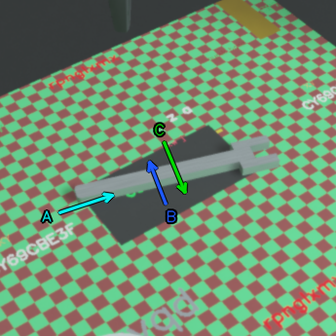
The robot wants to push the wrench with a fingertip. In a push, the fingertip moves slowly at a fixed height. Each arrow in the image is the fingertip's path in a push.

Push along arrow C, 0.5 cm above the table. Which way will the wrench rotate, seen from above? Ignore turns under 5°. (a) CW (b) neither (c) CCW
c
